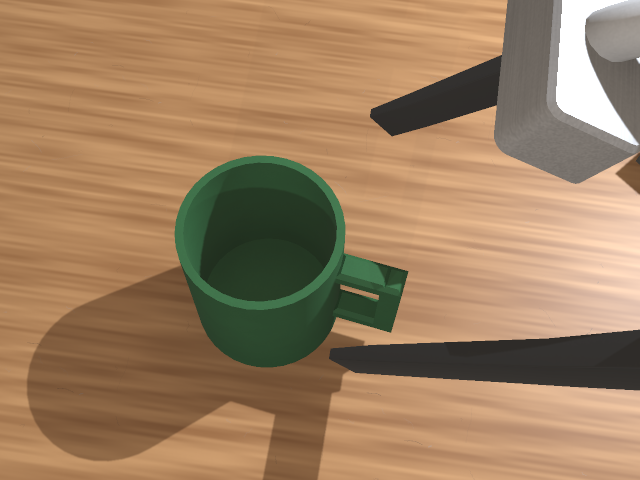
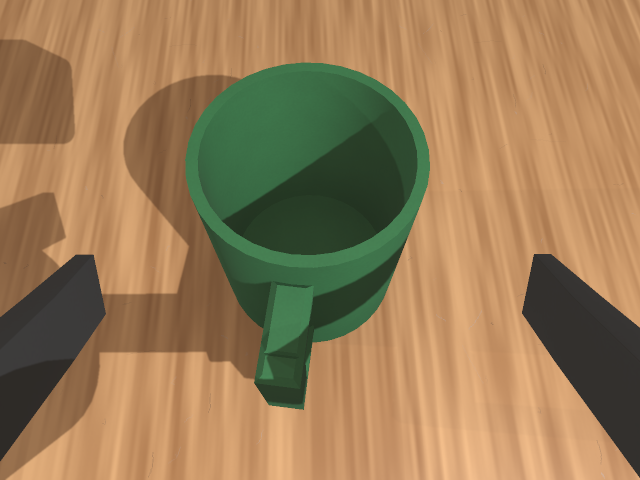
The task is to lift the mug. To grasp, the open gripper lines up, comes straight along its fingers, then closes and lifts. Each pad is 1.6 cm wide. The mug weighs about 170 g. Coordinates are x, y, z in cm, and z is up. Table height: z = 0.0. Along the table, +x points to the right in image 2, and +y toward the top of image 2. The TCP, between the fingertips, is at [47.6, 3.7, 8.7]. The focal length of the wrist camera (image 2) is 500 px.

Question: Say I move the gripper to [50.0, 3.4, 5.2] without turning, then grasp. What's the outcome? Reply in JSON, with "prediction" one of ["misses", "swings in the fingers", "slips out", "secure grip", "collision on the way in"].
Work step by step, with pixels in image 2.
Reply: Open fingertips: [227, 333] and [565, 332]
Their height above the table: 5.2 cm
Way in: clear.
The fingers overlap it by 2.3 cm from their tips.
Width at the pads: 1.7 cm
Once gripped, the pads press on it head-on.
Weight: about 170 g
Center of mass: [307, 241]
The pads can hold that.
Answer: {"prediction": "secure grip"}
